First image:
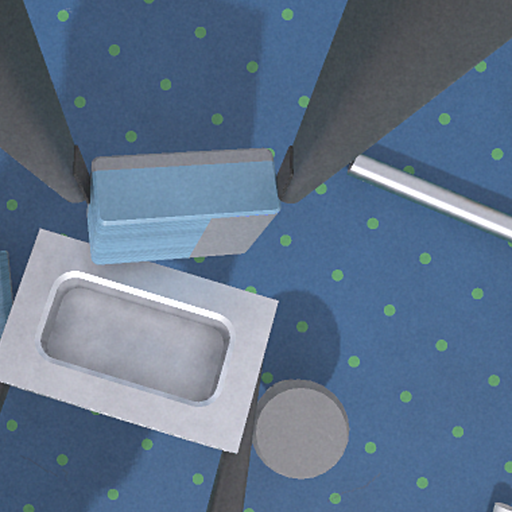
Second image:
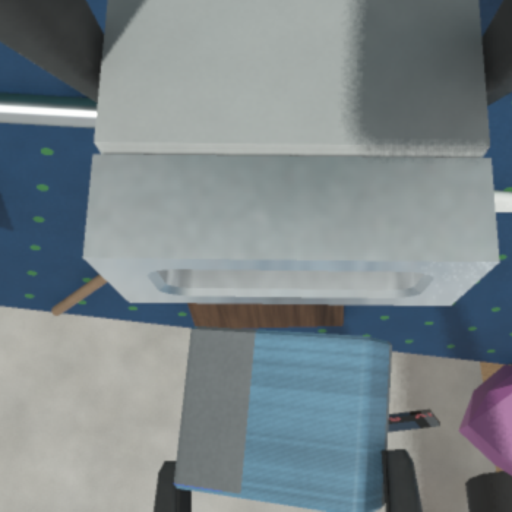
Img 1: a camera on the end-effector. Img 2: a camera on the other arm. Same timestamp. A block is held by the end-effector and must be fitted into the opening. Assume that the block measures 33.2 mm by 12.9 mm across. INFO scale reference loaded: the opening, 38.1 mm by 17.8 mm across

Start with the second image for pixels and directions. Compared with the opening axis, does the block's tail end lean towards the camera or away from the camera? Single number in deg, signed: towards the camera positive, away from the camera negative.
-5
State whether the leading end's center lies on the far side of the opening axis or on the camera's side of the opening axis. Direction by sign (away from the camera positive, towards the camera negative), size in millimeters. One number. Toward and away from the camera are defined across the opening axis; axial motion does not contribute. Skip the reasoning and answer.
23.1
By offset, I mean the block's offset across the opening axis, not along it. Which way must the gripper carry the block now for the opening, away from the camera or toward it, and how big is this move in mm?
Toward the camera, 23.1 mm.
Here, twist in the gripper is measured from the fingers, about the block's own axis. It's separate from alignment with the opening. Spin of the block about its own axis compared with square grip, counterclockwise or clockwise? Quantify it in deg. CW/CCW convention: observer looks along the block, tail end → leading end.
counterclockwise, 7°
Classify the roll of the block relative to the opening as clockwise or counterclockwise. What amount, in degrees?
counterclockwise, 23°
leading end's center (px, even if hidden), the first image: [168, 230]
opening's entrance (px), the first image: [136, 338]
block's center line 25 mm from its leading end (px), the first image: [186, 187]
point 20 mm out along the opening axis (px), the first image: [136, 325]
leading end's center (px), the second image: [290, 333]
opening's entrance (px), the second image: [290, 284]
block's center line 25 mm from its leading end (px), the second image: [277, 489]
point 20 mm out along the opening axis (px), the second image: [288, 428]
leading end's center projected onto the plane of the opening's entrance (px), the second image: [290, 310]
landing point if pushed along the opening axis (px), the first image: [167, 235]
